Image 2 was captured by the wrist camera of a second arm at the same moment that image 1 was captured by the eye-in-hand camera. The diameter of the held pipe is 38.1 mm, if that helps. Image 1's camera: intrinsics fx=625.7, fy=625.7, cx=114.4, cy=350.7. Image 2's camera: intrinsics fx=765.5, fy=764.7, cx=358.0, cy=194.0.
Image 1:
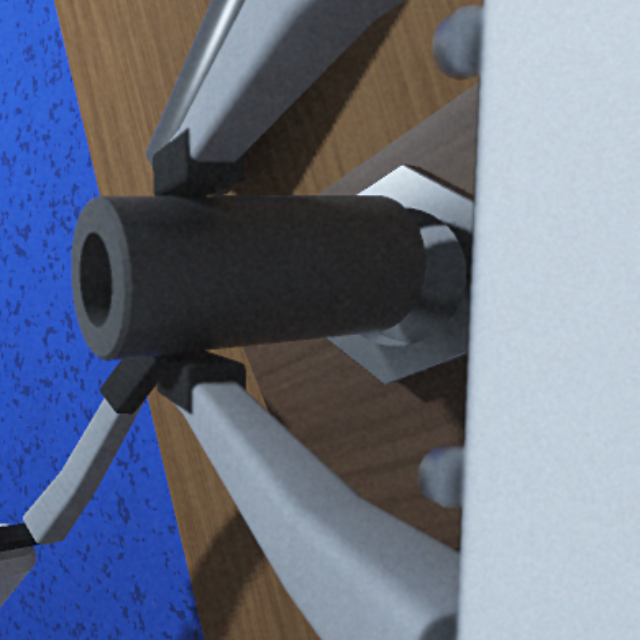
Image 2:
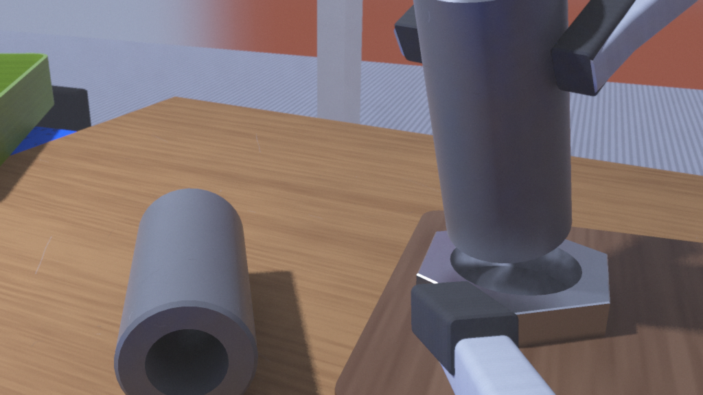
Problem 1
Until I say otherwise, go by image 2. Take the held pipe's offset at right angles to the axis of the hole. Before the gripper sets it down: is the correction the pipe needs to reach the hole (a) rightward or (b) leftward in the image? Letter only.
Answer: a
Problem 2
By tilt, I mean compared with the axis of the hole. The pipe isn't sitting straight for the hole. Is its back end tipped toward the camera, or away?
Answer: Toward
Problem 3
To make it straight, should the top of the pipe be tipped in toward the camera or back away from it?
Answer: It should be tipped 17.0 degrees back away from the camera.
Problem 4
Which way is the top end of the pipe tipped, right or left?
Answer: It's tipped left.
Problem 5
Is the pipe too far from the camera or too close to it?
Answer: Too far from the camera, by 1.6 mm.
